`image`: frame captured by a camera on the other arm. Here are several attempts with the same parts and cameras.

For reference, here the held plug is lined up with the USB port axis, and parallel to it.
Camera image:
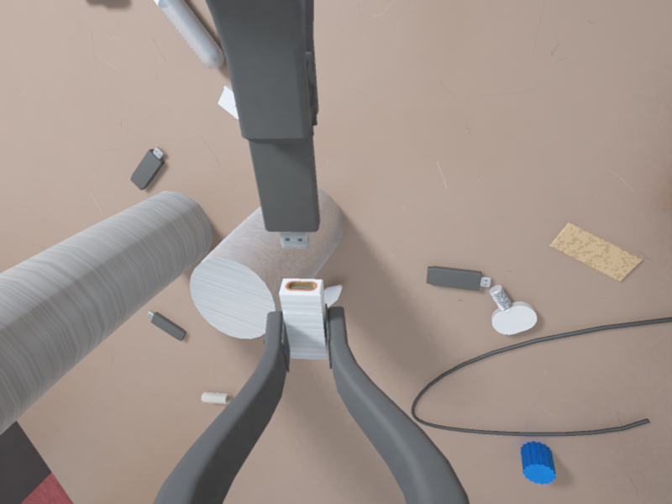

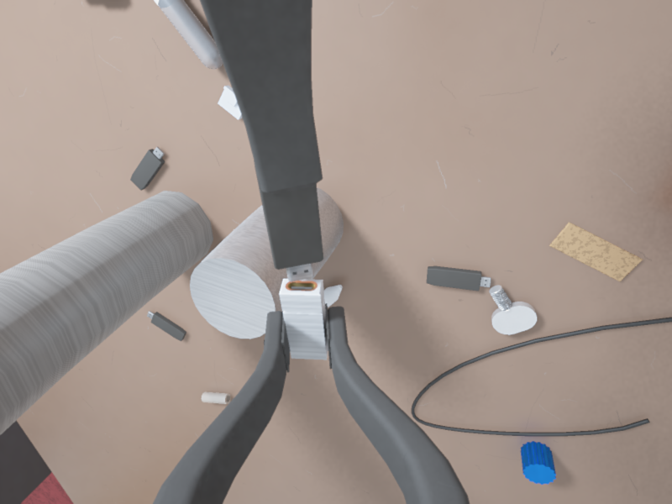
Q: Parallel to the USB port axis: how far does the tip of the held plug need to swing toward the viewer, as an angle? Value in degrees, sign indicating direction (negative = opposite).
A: -2
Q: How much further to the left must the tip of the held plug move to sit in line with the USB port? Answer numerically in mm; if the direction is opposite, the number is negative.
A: 0
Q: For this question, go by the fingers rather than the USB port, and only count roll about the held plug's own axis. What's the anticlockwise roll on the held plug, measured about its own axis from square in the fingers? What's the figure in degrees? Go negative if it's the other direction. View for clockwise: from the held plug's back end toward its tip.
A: 0
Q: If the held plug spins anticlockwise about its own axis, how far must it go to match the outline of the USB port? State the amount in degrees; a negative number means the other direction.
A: -18
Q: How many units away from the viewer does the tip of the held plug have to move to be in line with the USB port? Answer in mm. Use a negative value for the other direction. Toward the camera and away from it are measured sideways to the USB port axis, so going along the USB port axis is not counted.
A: -1
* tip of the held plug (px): (301, 277)
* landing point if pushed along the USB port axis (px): (301, 283)

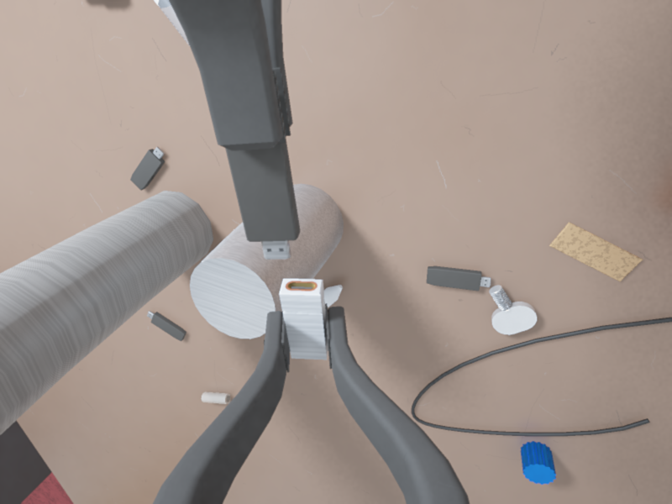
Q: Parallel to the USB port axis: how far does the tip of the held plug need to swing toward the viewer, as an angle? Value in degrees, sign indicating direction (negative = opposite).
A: -8
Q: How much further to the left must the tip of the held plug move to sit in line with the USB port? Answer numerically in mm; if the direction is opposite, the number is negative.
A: -6
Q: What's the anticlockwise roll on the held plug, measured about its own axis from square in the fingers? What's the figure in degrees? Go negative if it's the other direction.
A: 0
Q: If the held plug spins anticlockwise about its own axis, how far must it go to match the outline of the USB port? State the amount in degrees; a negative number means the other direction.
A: 0
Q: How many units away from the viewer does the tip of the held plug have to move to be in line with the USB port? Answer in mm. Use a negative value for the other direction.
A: -1
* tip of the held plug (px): (278, 257)
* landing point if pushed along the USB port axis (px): (283, 286)

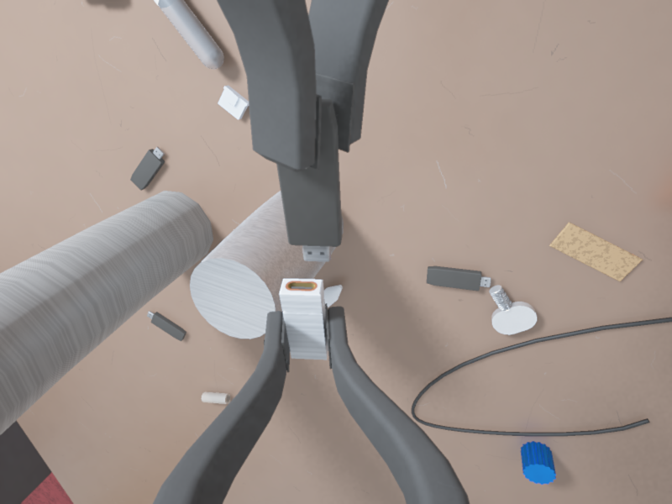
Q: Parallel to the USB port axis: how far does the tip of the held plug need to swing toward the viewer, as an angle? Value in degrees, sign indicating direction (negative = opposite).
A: 0
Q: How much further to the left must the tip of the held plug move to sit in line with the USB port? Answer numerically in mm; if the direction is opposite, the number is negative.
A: 6
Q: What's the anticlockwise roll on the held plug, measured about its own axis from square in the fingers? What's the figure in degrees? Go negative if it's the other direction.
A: 30
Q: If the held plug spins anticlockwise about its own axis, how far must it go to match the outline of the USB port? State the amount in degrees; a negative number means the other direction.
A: 1
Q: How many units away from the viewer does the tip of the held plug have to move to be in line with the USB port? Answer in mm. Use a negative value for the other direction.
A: 1
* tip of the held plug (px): (317, 259)
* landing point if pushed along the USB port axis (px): (320, 286)

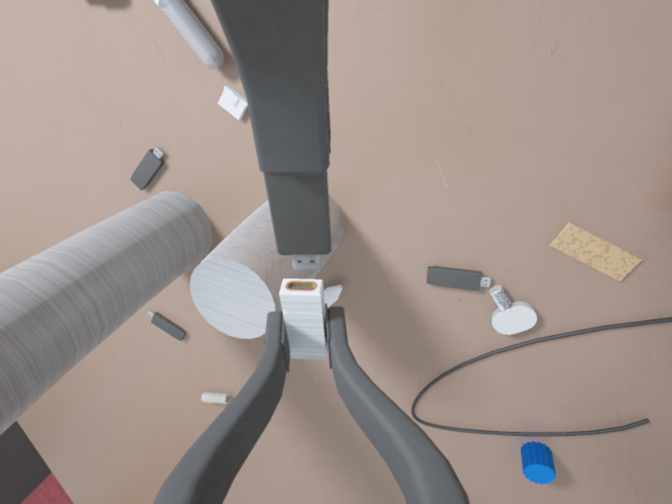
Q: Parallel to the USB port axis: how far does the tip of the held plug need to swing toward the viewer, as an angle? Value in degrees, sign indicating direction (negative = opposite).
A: 2
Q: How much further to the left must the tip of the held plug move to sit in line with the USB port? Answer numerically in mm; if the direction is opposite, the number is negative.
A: 2
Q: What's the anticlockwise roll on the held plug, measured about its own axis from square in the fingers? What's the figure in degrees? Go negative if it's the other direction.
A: 0
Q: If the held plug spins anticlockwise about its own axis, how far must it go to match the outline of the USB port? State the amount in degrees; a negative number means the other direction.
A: -4
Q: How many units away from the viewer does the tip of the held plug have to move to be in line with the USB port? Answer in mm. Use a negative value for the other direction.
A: 3
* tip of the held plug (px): (307, 267)
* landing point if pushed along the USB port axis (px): (310, 292)

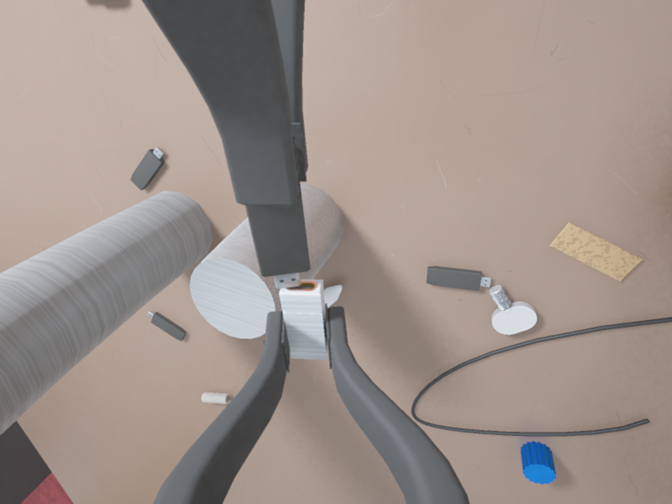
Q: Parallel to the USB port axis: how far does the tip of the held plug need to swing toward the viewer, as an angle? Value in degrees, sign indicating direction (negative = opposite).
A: 0
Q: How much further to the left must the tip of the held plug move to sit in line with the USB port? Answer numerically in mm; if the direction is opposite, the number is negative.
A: -4
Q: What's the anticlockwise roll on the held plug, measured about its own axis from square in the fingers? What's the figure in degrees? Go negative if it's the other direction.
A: 13
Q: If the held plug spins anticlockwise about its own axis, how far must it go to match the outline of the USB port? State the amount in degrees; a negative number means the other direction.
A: -13
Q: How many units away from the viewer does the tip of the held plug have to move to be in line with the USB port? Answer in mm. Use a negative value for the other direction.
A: -1
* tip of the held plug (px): (288, 285)
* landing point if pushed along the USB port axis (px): (288, 285)

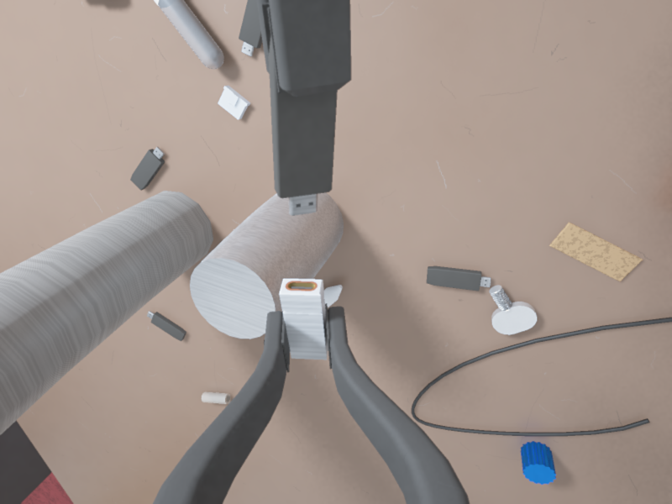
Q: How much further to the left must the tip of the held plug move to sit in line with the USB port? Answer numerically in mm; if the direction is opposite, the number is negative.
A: 3
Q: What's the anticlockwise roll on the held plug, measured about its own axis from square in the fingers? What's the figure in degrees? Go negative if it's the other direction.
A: 0
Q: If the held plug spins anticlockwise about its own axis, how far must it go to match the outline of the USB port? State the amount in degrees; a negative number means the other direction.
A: -25
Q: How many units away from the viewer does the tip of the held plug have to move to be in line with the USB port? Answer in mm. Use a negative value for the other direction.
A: -3
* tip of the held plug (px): (303, 212)
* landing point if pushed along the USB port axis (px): (310, 278)

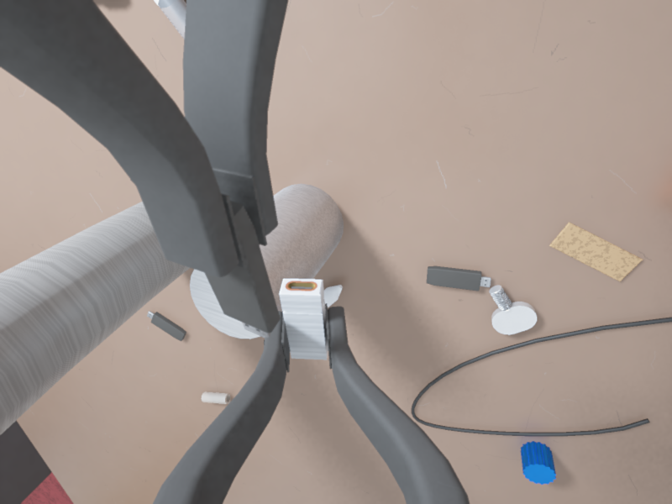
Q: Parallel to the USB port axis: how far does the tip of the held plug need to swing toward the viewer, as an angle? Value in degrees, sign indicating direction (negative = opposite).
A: 9
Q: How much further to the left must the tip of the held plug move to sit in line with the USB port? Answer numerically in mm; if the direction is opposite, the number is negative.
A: -15
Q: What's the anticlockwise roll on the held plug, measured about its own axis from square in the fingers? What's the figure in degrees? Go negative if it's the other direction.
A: 0
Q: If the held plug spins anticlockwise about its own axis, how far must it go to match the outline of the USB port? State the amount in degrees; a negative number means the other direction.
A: 21
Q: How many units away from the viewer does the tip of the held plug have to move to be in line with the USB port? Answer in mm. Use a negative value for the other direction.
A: 17
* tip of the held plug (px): (257, 330)
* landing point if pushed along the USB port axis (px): (258, 336)
